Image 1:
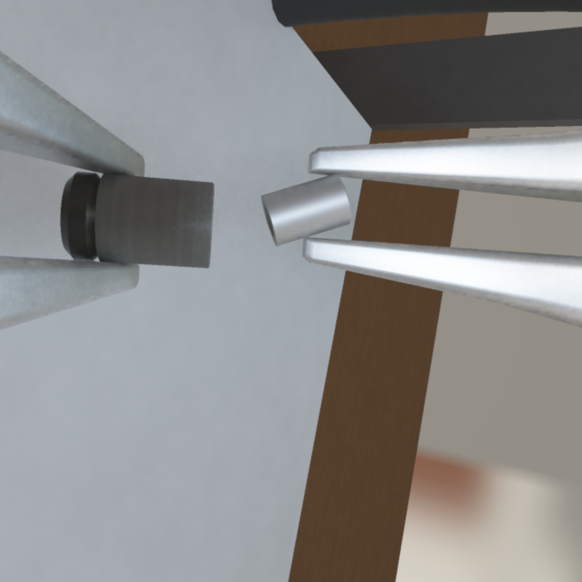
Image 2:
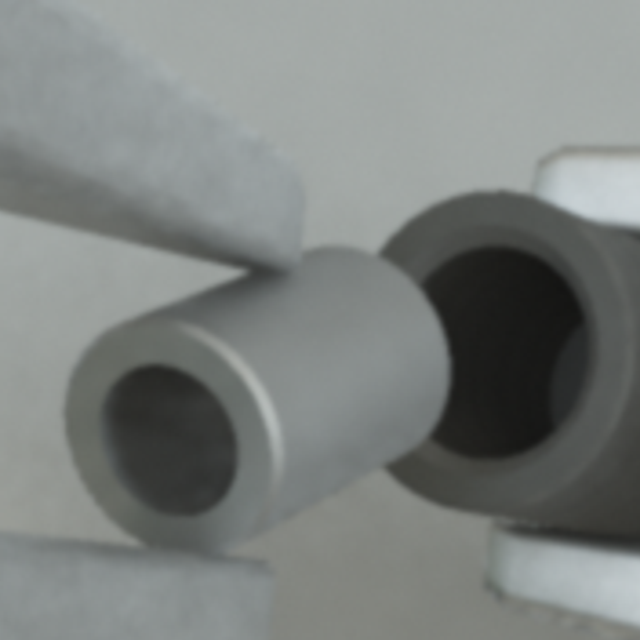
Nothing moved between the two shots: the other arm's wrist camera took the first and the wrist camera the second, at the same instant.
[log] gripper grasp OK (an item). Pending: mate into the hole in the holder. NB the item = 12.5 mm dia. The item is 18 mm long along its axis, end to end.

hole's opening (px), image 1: (211, 225)
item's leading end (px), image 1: (269, 220)
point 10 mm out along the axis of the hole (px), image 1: (255, 228)
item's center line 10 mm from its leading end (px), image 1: (309, 208)
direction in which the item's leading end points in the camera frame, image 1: [-0.95, 0.30, -0.10]
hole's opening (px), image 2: (483, 350)
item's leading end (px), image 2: (348, 355)
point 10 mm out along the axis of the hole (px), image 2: (403, 327)
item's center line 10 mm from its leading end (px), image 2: (256, 399)
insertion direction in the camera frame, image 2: [0.30, 0.00, 0.95]
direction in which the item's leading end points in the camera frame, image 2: [0.30, -0.35, 0.89]
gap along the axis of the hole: 13.2 mm
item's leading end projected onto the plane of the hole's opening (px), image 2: (458, 384)
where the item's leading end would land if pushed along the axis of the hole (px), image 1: (212, 216)

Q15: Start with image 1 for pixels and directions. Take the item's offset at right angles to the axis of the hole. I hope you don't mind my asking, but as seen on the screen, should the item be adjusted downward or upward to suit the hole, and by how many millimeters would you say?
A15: Downward, 2.1 mm

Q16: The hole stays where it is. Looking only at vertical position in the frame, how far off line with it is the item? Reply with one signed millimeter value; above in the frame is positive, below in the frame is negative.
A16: +2.1 mm

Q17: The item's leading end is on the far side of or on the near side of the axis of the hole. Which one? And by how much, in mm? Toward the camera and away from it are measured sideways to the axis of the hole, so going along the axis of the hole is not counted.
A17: 1.5 mm to the far side

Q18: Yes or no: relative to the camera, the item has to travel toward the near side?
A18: Yes

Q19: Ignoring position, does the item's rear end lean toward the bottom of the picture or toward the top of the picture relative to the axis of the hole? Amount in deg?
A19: 20.7° up

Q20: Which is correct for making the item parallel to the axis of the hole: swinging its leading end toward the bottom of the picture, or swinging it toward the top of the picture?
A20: up

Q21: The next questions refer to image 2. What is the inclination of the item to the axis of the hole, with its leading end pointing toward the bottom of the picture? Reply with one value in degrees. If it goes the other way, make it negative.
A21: -20.1

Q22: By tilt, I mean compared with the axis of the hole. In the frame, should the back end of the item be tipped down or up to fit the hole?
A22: up
